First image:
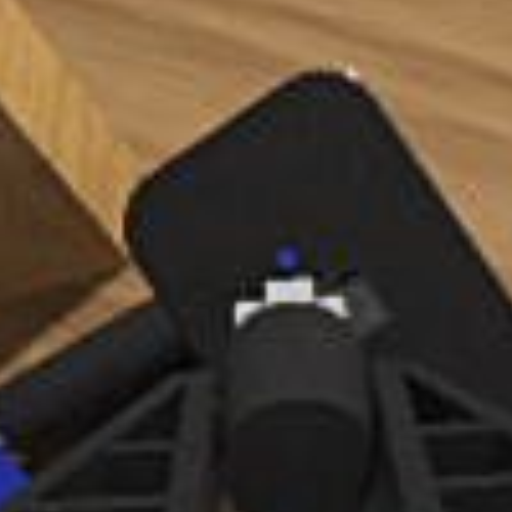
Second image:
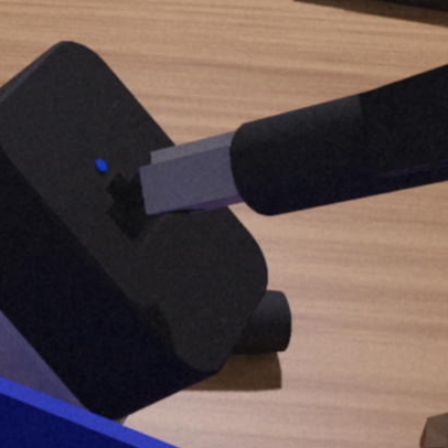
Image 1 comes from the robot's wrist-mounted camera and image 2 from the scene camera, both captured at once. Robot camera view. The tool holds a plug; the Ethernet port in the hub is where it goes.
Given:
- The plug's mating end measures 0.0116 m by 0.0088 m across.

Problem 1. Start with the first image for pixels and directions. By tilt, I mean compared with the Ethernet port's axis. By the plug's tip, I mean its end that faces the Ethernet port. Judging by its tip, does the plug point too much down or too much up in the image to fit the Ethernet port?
up
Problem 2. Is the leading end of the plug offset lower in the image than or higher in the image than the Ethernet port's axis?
Lower
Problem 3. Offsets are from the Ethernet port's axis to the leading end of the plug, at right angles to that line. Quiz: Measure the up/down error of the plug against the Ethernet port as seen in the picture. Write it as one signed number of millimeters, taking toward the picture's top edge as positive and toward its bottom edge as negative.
-1.2 mm
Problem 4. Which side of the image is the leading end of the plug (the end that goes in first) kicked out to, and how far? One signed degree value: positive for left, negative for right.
6°
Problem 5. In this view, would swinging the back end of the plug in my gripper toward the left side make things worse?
No
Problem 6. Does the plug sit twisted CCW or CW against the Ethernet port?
It sits twisted 31° CW.
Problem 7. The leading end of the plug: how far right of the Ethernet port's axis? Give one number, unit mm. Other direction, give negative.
-3.5
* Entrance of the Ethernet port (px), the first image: (328, 321)
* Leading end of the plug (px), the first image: (291, 329)
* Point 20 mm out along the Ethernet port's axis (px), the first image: (315, 313)
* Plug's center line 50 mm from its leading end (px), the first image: (299, 460)
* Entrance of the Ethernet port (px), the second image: (136, 209)
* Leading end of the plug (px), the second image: (165, 190)
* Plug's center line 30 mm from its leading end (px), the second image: (361, 145)
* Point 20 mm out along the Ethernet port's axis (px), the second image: (236, 147)
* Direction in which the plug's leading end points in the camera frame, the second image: [-0.69, 0.20, 0.69]
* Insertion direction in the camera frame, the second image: [-0.57, 0.45, 0.69]
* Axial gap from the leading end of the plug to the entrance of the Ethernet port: 8.8 mm
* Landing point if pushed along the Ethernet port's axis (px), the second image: (123, 217)
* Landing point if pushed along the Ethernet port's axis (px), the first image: (297, 331)
